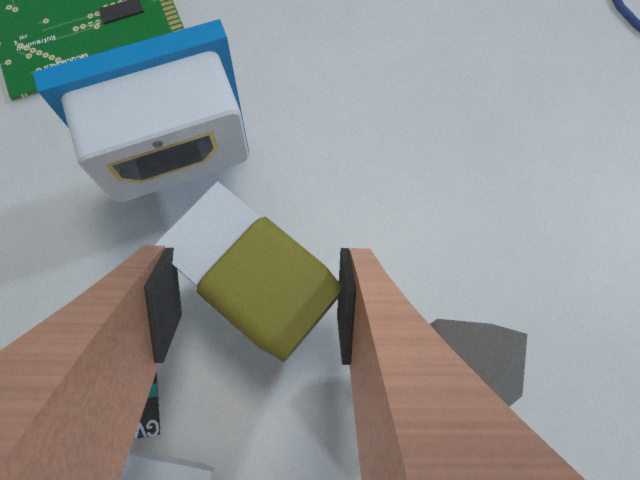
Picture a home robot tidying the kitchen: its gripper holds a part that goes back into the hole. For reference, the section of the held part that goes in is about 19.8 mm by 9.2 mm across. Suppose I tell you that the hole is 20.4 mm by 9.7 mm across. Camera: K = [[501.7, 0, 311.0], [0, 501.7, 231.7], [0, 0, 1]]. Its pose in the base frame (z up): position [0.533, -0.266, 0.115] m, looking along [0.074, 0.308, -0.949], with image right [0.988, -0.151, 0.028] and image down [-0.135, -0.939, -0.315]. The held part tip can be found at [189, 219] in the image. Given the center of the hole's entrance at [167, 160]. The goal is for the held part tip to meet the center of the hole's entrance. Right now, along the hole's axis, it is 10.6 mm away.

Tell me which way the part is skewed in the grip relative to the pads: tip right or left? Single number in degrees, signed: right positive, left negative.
-50

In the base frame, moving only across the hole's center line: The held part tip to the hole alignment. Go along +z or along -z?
+z

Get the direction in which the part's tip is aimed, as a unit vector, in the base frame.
[-0.66, 0.75, 0.01]

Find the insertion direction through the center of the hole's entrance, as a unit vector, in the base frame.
[-0.21, 0.98, 0.00]

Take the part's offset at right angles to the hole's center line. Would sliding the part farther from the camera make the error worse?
Yes

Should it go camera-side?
Yes.

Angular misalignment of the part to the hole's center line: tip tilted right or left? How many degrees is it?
left, 29°

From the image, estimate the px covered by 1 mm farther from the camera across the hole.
2.4

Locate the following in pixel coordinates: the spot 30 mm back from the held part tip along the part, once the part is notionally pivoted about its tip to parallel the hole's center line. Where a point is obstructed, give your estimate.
[231, 346]

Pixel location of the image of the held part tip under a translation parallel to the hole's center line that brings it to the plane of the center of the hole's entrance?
[176, 178]
